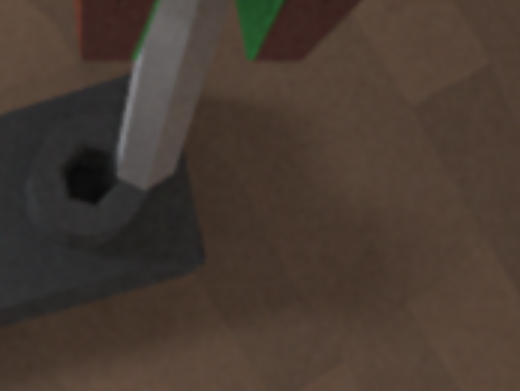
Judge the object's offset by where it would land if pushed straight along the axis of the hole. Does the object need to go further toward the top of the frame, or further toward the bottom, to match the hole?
Further toward the top

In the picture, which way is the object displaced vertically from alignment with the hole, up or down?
Down

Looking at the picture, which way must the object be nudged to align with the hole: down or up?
Up

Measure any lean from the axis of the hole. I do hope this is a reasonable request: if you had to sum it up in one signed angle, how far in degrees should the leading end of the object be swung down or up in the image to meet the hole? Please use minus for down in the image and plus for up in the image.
+6°

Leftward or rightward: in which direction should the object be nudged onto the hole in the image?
Leftward

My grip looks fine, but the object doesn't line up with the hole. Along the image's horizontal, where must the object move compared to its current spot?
To the left of it.

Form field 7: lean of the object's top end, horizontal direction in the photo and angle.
Left, 6°

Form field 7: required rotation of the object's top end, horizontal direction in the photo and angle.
Right, 6°

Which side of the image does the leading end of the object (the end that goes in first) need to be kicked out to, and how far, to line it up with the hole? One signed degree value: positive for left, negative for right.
6°

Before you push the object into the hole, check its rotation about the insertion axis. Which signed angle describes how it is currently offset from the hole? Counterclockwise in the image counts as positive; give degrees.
-15°
